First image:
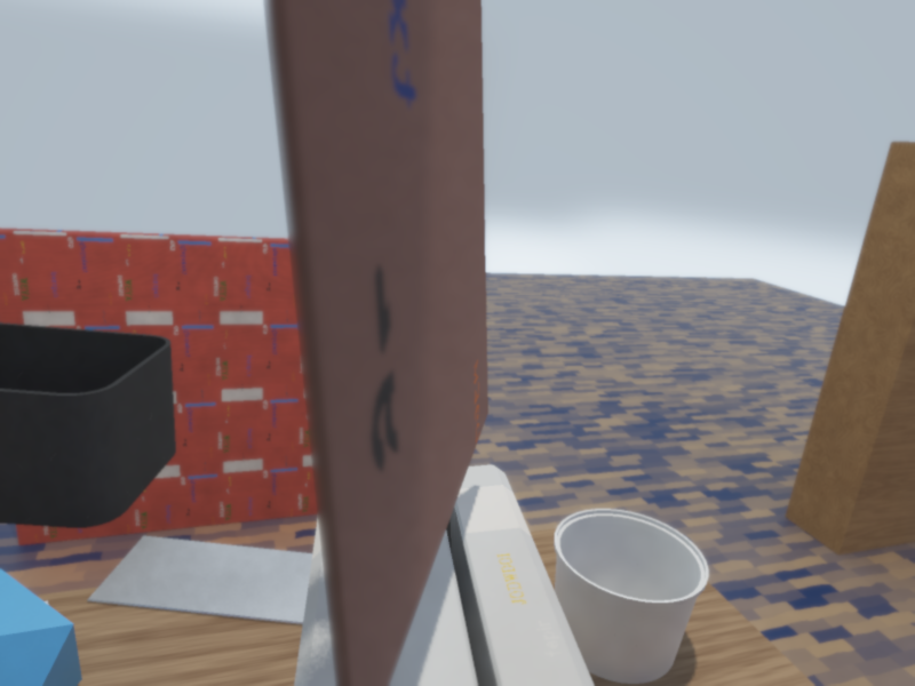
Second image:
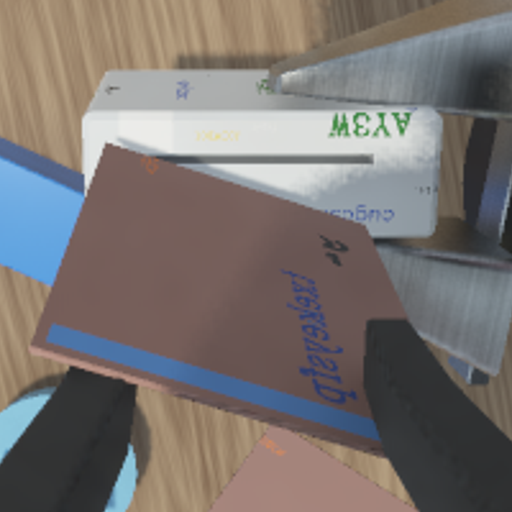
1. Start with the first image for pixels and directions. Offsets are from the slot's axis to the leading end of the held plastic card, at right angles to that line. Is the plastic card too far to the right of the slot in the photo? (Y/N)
N
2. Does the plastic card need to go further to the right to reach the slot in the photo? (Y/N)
Y
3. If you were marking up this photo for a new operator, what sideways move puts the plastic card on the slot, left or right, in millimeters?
Right, 2.4 mm
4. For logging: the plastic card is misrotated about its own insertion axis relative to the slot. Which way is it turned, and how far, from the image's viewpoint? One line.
clockwise 18 degrees
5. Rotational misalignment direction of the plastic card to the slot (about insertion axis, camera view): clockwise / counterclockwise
clockwise
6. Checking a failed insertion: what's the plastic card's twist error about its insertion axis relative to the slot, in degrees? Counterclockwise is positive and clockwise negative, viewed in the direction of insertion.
-18°
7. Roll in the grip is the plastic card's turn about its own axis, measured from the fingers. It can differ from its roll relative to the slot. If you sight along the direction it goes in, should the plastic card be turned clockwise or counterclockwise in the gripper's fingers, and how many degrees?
Counterclockwise, 18 degrees
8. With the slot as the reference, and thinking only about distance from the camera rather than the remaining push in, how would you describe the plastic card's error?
Further from the camera than the target
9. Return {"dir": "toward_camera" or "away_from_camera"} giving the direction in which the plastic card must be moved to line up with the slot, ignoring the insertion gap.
{"dir": "toward_camera"}
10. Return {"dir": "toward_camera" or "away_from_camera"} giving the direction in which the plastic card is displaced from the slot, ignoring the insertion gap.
{"dir": "away_from_camera"}
